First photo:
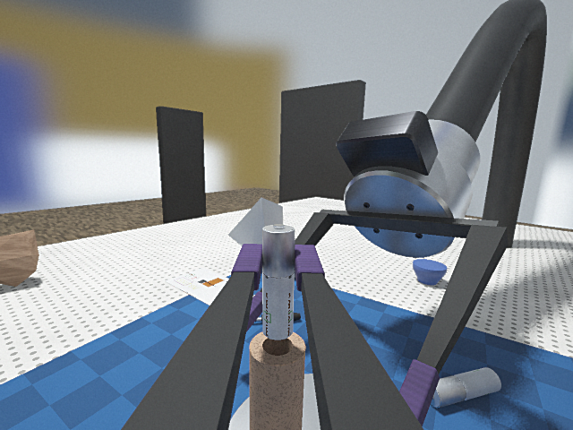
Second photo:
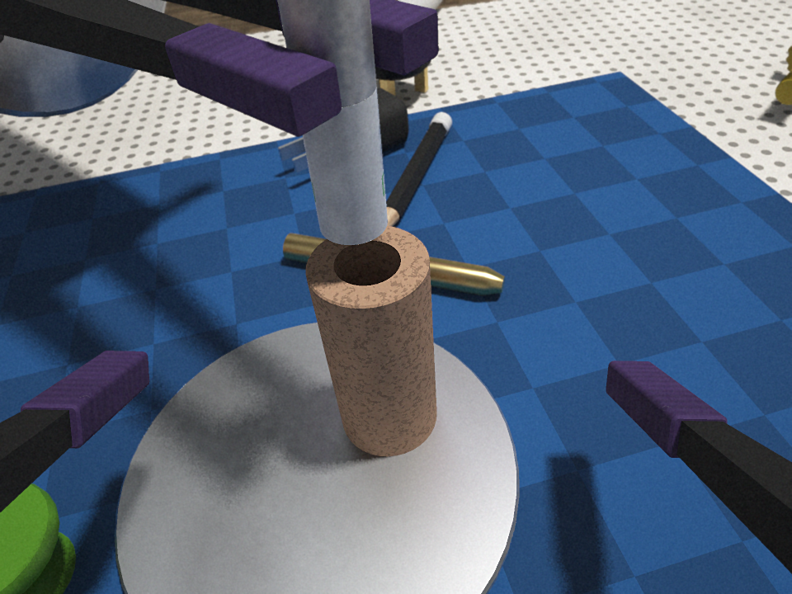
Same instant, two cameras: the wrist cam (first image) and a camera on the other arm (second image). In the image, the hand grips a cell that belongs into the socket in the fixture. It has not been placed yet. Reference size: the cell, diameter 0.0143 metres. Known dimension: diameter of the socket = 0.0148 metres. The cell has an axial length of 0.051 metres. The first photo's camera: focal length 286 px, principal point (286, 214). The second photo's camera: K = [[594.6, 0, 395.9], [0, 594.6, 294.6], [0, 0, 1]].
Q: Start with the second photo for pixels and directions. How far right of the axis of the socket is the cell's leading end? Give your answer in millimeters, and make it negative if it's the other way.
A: -1.6
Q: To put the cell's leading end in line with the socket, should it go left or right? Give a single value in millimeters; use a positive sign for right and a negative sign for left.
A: 1.6
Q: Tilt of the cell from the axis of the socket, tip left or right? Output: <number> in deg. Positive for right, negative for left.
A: -1
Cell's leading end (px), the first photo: (277, 331)
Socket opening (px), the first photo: (277, 345)
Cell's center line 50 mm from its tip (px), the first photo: (278, 227)
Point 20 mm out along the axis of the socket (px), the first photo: (278, 307)
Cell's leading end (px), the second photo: (353, 224)
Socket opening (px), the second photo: (367, 262)
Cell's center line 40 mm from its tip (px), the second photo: (327, 29)
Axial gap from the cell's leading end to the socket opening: 9.2 mm
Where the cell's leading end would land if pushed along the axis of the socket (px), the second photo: (359, 257)
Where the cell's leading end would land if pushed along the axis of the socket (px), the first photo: (277, 348)
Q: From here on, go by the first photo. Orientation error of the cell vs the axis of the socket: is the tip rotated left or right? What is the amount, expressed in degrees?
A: Right, 1°
